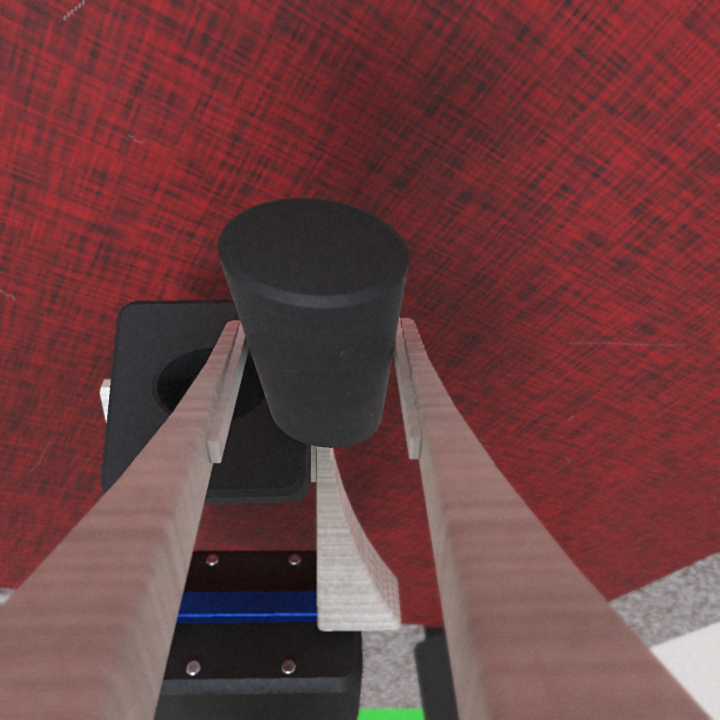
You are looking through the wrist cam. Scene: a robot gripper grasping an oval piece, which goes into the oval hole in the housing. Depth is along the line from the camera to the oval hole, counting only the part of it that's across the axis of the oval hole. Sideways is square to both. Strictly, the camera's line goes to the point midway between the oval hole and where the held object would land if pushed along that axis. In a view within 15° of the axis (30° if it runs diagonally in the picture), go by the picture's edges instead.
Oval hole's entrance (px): (212, 382)
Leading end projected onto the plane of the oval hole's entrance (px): (326, 413)
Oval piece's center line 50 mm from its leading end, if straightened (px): (316, 349)
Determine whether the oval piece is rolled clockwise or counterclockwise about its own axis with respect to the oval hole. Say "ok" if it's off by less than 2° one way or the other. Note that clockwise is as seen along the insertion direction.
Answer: Clockwise
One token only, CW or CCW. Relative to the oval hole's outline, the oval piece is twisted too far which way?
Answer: CW
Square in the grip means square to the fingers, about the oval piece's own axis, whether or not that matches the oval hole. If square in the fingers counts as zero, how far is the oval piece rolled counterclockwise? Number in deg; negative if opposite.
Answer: -9
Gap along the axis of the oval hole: 1.2 mm
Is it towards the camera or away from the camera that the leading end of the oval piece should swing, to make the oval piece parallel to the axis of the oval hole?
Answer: Away
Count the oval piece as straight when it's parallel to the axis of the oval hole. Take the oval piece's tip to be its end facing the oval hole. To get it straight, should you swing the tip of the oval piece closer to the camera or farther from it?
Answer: farther
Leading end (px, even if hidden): (326, 412)
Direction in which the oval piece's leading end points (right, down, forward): [-0.02, 0.41, 0.91]
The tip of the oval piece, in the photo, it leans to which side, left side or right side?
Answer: left
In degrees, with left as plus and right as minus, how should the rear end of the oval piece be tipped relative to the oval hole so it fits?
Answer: +3°
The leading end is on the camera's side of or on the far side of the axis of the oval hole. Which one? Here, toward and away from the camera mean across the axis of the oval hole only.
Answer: Camera's side
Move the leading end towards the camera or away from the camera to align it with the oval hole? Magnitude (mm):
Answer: Away, 20.7 mm
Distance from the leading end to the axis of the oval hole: 30.1 mm
